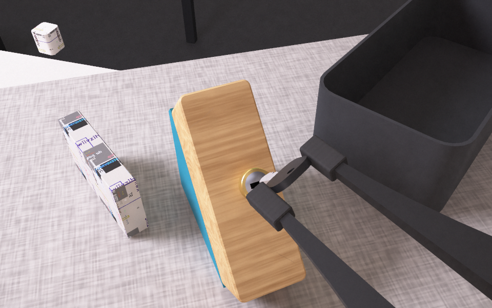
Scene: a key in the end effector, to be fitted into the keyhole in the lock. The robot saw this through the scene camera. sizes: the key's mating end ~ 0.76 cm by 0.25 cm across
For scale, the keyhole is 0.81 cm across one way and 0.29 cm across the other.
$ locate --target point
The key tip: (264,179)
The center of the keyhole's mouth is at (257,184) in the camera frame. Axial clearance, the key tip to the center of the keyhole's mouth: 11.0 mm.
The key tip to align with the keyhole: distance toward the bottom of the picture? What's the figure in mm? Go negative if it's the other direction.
3
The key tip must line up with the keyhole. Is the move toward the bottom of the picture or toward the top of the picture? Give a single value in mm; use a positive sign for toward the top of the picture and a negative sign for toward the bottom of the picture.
-3
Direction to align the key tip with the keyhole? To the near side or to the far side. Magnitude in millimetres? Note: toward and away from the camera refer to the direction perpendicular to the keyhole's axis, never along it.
0 mm
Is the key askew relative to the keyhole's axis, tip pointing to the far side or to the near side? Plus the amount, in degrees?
Near side, 3°
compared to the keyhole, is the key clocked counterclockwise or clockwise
counterclockwise
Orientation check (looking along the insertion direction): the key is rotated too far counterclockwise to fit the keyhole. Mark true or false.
True
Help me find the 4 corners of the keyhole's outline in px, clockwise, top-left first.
(249,183), (263,179), (265,184), (251,189)
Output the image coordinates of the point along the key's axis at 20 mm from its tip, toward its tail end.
(278,176)
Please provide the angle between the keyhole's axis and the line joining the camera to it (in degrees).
16°
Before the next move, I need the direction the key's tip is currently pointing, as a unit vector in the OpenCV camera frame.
[-0.29, 0.11, 0.95]
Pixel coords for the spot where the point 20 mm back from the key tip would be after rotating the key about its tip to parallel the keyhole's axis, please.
(276,178)
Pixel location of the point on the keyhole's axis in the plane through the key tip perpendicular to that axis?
(263,184)
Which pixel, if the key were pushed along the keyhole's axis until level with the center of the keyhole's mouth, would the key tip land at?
(258,179)
